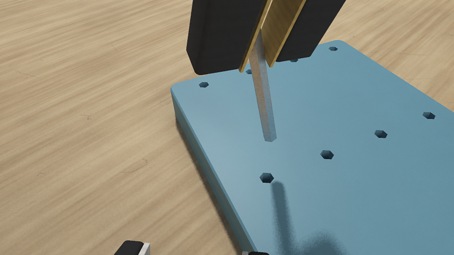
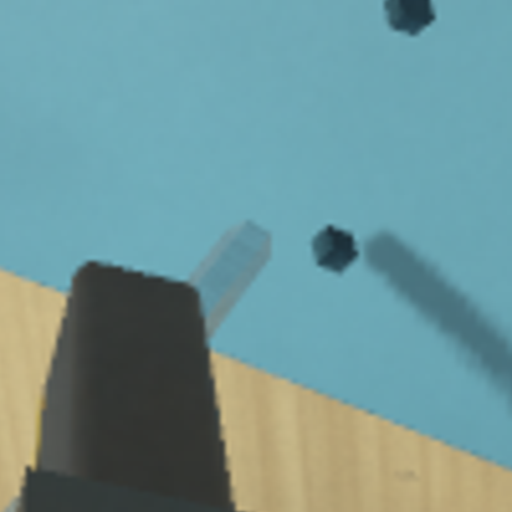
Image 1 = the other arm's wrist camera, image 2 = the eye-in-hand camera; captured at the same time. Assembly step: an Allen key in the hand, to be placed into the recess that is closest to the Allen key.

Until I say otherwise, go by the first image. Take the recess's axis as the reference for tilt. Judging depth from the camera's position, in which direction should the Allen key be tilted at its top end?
Away from the camera's position
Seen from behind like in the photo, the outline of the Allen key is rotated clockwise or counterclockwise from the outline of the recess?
clockwise
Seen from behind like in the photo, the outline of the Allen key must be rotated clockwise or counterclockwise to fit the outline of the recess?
counterclockwise
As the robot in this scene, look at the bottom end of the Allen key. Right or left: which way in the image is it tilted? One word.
right
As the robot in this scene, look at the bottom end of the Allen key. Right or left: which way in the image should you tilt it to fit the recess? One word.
left
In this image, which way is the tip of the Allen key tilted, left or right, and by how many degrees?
Right, 8 degrees
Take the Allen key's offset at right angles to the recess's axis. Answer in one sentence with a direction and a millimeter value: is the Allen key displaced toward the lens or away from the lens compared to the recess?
It is displaced 6 mm away from the lens.
